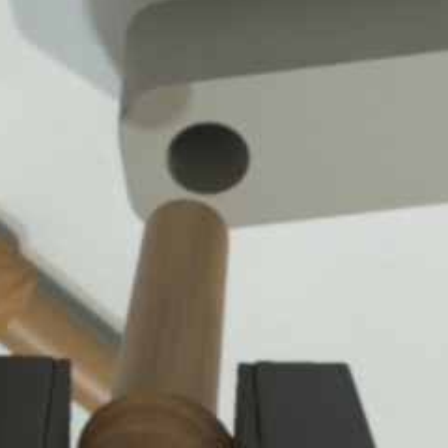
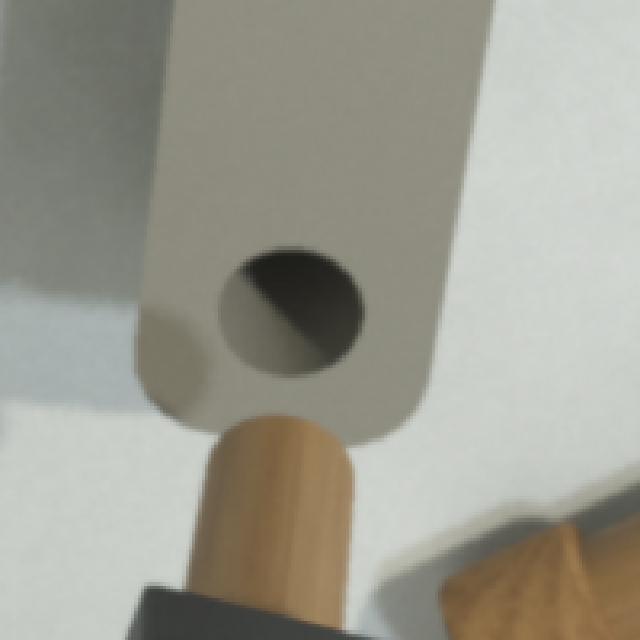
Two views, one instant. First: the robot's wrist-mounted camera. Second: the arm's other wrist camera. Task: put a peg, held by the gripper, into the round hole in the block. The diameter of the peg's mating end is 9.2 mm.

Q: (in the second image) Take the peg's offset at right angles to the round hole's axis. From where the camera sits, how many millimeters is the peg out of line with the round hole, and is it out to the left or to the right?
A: 1 mm, to the left
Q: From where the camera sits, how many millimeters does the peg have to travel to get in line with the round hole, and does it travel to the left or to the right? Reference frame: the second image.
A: 1 mm, to the right
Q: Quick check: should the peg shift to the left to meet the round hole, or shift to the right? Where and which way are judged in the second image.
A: It should shift to the right.
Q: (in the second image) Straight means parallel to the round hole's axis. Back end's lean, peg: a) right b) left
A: b
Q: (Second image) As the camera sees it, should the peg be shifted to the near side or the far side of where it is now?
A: the near side
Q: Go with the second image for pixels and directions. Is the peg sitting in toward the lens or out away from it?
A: out
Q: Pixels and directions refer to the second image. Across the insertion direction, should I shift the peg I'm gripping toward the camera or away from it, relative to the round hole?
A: I should shift it toward the camera.
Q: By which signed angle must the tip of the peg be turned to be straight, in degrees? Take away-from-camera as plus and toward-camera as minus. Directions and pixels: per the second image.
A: +3°
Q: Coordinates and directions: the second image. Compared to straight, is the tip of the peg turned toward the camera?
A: Yes
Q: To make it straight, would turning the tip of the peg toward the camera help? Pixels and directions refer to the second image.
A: No
